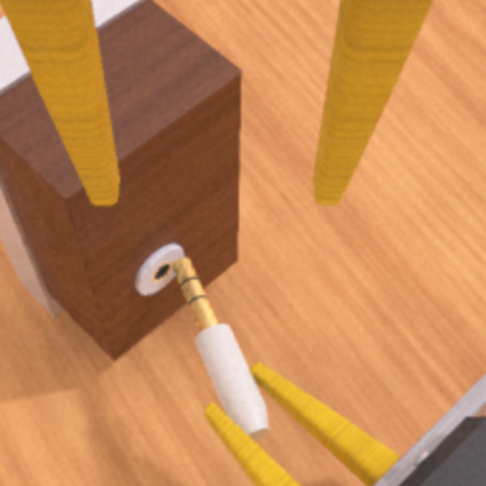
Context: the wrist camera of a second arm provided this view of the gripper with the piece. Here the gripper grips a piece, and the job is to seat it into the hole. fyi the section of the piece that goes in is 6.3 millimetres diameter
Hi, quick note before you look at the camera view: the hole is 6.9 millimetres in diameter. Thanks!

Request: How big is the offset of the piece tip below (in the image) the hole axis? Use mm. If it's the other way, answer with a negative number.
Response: -6.6
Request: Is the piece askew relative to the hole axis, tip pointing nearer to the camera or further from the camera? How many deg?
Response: 9° further
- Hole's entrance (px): [162, 271]
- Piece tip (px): [180, 261]
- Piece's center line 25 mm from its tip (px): [206, 322]
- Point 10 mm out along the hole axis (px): [182, 291]
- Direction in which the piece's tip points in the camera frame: [-0.37, -0.81, 0.46]
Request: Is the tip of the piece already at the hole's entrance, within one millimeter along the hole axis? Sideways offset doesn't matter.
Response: Yes
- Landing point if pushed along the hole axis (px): [178, 259]
